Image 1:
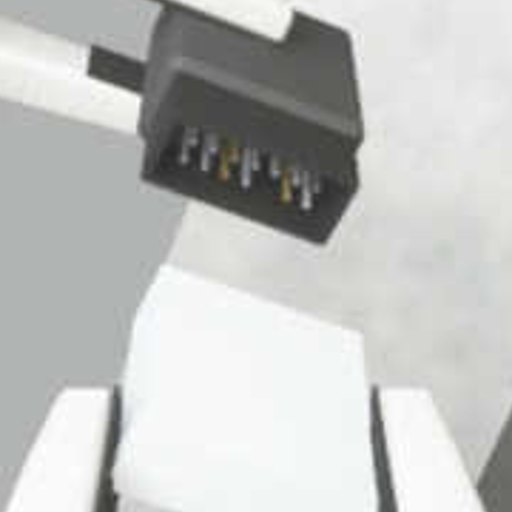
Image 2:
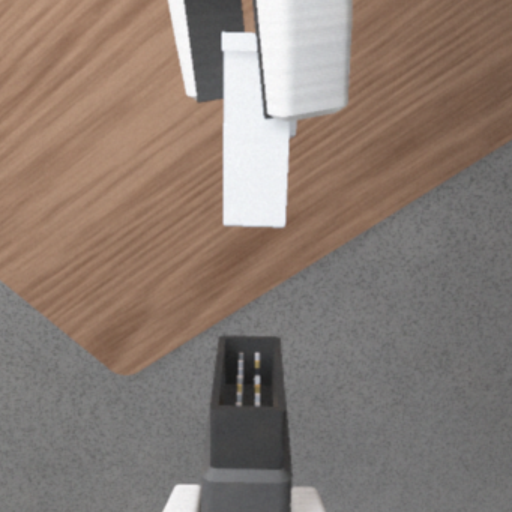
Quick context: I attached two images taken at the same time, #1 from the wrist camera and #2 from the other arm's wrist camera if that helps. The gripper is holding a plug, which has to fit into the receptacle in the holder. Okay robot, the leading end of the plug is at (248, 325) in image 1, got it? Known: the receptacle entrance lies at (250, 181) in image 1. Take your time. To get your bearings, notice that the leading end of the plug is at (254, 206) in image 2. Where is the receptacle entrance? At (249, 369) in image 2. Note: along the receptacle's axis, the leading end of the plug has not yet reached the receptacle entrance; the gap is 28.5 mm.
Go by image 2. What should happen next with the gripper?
It's lined up and straight, so guide it straight in.

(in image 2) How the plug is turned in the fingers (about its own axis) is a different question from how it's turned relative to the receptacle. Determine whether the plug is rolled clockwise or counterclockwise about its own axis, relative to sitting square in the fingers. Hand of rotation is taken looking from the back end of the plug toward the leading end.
clockwise
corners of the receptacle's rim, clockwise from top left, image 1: (177, 121), (349, 186), (319, 237), (150, 175)
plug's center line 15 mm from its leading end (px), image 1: (246, 422)
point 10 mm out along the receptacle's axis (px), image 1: (250, 225)
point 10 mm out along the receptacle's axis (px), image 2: (250, 315)
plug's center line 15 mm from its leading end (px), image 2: (256, 105)
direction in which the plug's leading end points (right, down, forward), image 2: [-0.02, 0.92, 0.39]
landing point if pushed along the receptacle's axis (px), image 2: (250, 369)
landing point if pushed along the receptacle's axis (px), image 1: (249, 182)

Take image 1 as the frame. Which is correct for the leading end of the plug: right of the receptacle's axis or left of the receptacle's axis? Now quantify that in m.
0.000 m
